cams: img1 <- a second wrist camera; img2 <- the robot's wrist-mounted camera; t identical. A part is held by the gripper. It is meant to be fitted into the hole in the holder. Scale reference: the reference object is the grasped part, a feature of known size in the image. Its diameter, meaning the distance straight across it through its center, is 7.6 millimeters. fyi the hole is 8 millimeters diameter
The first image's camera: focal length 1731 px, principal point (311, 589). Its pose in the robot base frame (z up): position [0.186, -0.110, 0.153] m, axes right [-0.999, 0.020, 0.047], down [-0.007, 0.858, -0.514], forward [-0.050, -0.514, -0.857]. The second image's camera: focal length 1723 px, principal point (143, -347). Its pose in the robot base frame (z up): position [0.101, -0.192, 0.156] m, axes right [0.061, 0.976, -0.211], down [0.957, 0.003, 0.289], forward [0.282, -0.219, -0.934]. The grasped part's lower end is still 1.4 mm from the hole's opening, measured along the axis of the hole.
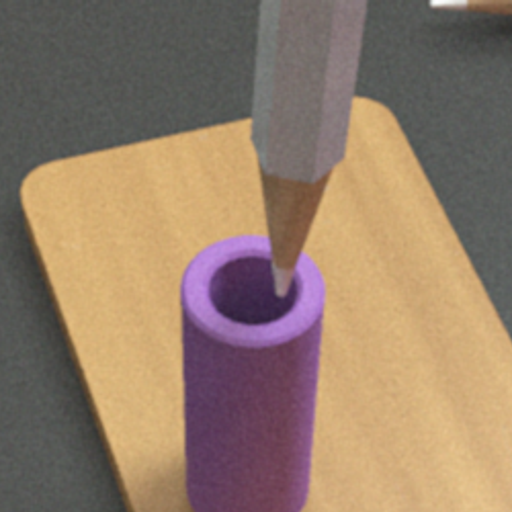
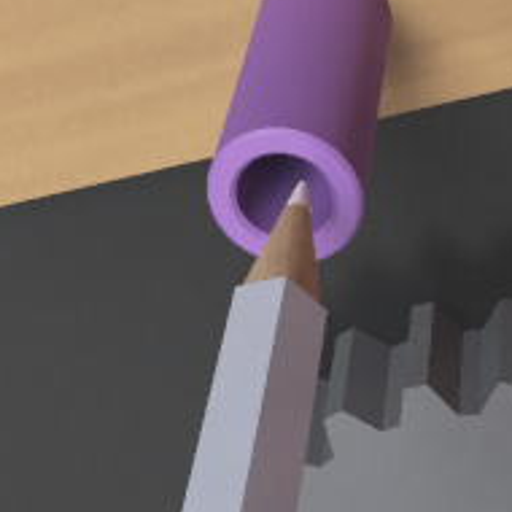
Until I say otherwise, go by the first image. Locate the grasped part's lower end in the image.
(281, 293)
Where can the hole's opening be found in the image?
(252, 287)
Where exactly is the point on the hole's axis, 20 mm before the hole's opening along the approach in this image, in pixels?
(257, 118)
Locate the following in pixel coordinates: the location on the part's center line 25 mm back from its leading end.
(305, 78)
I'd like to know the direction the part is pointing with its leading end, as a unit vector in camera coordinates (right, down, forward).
[-0.09, 0.50, 0.86]
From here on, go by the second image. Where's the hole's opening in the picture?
(283, 199)
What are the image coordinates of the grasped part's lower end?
(302, 185)
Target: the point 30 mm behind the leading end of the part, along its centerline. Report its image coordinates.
(253, 441)
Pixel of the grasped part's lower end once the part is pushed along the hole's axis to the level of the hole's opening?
(305, 175)
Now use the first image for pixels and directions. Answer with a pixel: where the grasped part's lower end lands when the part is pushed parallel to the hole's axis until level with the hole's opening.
(280, 303)
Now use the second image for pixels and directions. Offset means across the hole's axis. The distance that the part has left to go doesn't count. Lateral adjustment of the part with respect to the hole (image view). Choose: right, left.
Left
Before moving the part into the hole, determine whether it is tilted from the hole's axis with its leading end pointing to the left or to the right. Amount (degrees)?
left, 1°
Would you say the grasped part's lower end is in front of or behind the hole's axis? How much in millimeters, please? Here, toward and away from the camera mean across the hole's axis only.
in front, 2.8 mm
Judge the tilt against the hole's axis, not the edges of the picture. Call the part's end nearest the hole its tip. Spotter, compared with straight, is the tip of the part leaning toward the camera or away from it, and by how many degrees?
Away from the camera, 2°
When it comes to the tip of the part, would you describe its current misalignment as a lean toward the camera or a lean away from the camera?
Away
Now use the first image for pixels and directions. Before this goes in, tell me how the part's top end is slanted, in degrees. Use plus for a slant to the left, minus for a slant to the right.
-2°
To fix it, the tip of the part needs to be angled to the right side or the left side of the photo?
It needs to be angled to the right side.
